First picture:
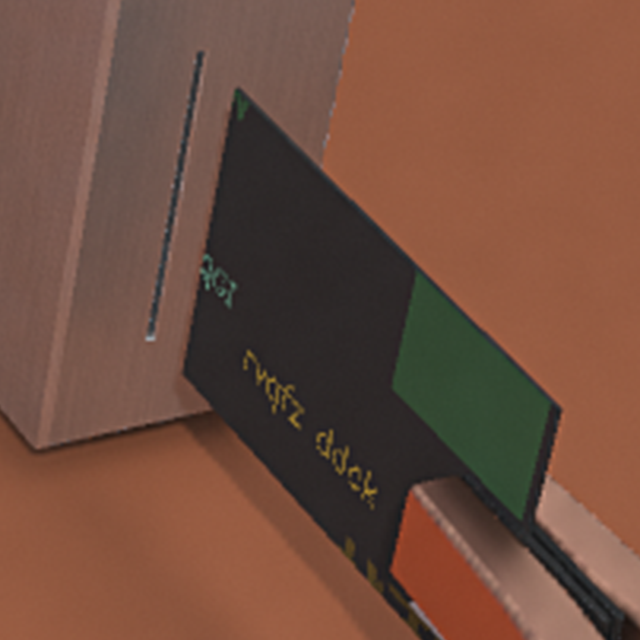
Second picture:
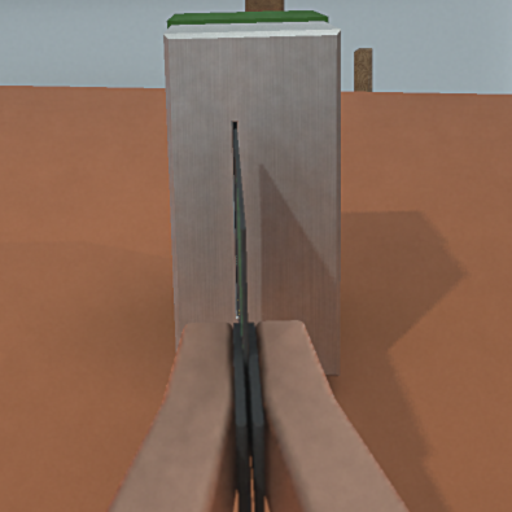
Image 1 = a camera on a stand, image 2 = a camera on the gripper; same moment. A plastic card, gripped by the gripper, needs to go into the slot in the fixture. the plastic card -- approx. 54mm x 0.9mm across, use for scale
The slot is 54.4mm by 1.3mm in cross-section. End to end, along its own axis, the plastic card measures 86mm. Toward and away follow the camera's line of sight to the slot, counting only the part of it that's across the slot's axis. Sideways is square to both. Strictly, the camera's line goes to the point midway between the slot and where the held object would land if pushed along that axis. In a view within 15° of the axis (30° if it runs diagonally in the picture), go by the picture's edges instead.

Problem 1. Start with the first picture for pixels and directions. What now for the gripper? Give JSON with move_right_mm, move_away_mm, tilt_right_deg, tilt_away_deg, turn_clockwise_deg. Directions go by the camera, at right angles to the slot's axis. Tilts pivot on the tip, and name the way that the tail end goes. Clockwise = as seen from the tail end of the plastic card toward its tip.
{"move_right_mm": 0.0, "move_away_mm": 0.1, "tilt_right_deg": 0, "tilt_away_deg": 0, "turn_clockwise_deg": 0}
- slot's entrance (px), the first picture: x=176, y=199
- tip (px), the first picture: x=209, y=233
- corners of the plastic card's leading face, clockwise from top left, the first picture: x=232, y=95, x=237, y=94, x=187, y=365, x=182, y=366
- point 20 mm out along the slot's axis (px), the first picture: x=242, y=268
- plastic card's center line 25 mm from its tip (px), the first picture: x=293, y=322
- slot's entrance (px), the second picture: x=237, y=221
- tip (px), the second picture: x=237, y=232
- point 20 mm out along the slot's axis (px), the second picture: x=238, y=244
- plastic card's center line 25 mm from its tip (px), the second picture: x=239, y=264
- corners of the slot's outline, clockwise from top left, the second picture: x=232, y=125, x=237, y=125, x=241, y=313, x=236, y=313
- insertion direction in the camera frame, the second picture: [-0.01, -0.20, 0.98]
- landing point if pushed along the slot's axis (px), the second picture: x=237, y=221
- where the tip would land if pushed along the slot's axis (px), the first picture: x=176, y=198
